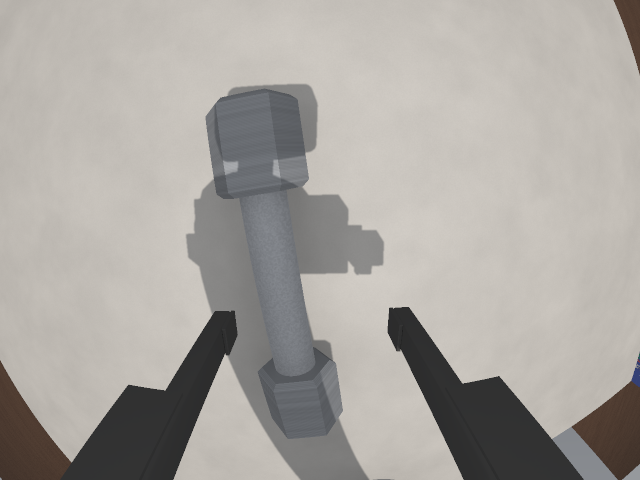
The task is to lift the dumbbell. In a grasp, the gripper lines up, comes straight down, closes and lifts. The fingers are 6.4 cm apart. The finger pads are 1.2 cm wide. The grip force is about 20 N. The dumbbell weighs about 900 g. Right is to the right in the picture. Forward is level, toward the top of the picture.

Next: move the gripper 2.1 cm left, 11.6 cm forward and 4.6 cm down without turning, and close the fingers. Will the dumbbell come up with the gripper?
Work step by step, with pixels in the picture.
Open fingertips: [213, 76] and [332, 69]
Their height above the table: 1.3 cm
Way in: clear.
Between the pads: nothing. They close 1.0 cm to the side of it.
Answer: No

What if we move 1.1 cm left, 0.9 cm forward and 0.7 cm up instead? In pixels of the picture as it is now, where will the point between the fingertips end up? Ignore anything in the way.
[283, 310]

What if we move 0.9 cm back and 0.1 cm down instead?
[312, 339]
